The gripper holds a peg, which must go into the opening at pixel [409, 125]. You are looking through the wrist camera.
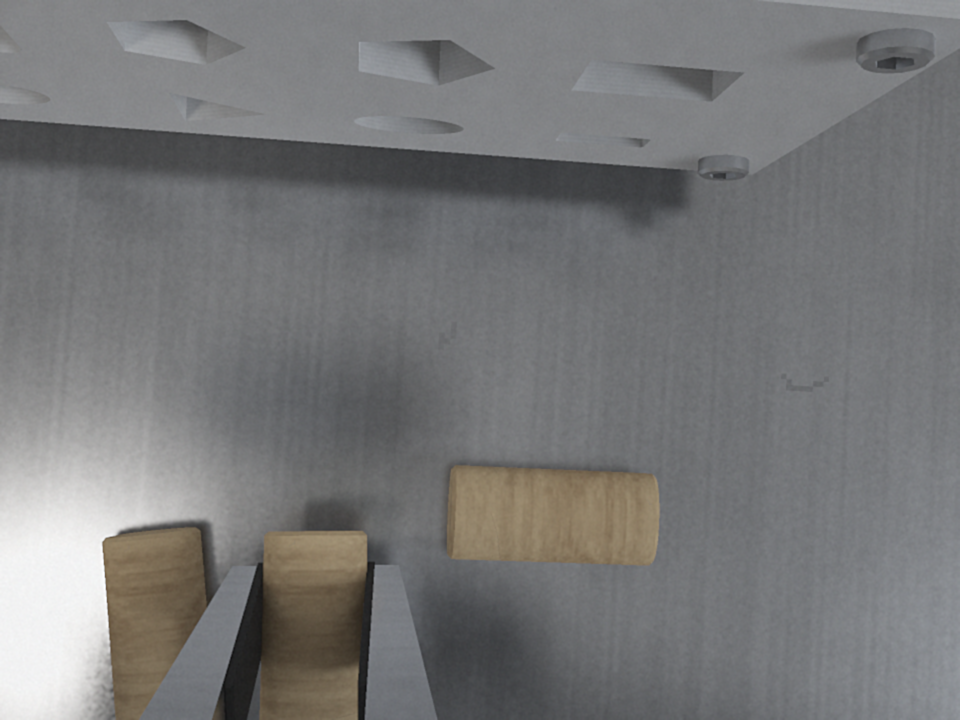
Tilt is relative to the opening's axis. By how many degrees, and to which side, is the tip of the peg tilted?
2° to the left

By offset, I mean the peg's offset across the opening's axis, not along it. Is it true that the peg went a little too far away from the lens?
Yes

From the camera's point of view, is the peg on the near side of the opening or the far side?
The far side.

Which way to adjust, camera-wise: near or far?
Near.

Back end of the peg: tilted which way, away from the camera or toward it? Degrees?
Toward the camera, 6°

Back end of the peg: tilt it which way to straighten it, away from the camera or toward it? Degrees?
Away from the camera, 6°

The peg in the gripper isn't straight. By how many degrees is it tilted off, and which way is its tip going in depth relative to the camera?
6°, tip away from the camera

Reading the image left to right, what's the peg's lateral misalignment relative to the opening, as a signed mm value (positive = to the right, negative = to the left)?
-7.9 mm

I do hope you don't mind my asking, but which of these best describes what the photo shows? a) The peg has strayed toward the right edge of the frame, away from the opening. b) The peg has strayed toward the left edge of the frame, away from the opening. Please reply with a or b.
b

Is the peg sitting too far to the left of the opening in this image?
Yes
